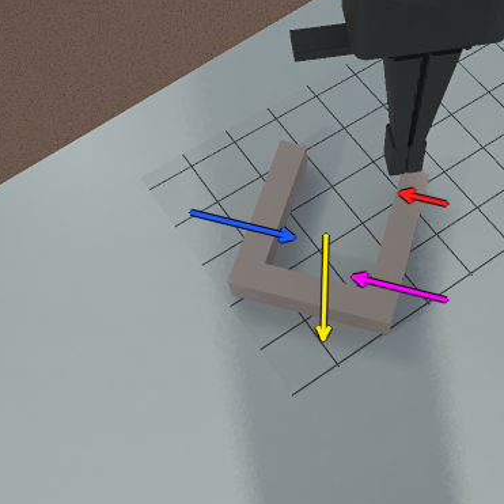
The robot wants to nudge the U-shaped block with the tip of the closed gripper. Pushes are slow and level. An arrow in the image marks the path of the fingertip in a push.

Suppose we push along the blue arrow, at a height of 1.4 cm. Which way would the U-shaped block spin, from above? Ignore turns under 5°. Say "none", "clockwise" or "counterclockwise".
none
